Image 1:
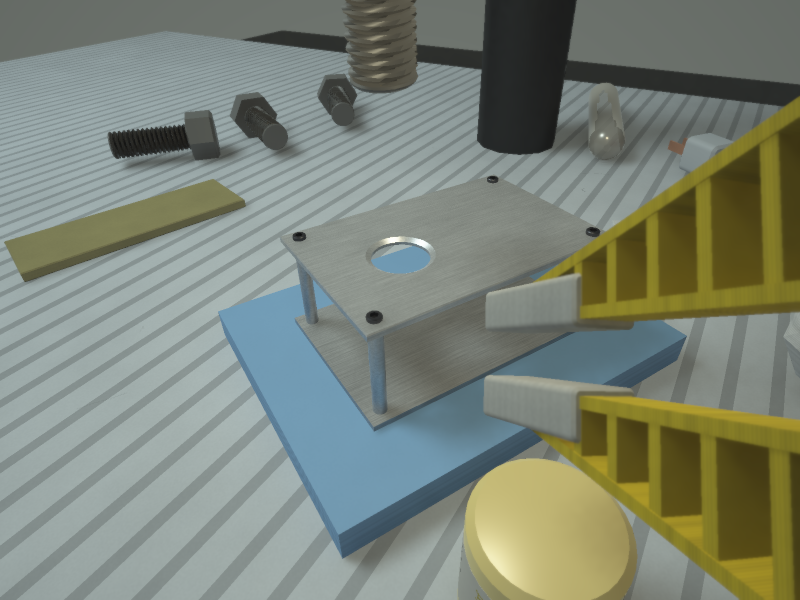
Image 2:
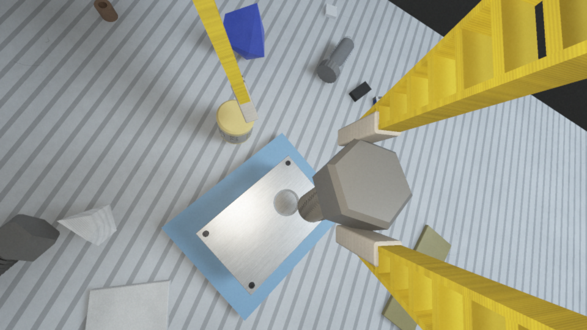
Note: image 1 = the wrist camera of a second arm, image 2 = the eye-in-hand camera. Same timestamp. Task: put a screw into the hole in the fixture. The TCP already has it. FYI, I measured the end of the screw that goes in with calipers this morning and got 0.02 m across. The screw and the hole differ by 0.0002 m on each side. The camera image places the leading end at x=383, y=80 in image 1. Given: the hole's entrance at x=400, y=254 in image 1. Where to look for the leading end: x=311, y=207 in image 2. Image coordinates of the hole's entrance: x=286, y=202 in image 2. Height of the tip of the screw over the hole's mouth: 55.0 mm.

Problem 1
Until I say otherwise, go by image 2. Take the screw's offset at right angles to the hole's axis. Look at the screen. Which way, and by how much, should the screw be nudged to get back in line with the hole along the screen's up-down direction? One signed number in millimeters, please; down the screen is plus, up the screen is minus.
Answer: -4.0 mm

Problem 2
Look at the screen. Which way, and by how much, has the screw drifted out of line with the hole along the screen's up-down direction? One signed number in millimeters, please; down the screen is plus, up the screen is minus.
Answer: +4.0 mm

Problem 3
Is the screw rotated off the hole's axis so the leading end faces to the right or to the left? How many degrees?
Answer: 0 degrees

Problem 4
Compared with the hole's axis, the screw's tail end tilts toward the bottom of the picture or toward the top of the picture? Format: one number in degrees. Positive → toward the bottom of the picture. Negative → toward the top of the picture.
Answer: -8

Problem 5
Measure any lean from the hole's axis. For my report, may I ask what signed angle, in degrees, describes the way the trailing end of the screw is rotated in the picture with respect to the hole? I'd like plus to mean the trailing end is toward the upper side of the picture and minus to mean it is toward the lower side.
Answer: +8°
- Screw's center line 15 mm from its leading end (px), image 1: x=380, y=22
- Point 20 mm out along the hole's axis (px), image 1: x=399, y=200
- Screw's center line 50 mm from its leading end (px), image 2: x=345, y=192
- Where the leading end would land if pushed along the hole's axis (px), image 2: x=291, y=207
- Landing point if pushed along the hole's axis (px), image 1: x=389, y=247
